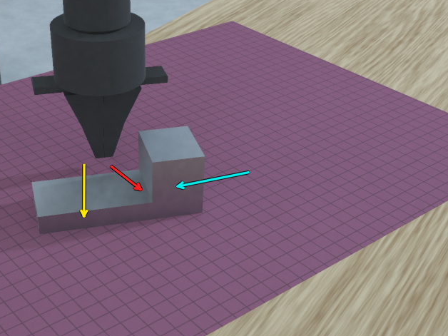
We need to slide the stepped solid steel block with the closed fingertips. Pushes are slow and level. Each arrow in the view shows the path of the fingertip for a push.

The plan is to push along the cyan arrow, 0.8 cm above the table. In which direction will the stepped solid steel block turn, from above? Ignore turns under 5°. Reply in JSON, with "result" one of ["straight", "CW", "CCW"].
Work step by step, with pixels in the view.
The push goes from (248, 172) to (177, 186).
In the view, it goes mostly left.
The center of mass is at (138, 183). Projected to the push's height, it's at (138, 194).
The push's line passes through the center of mass.
Pushing left, through the center of mass, slides it with almost no turn.
Answer: {"result": "straight"}
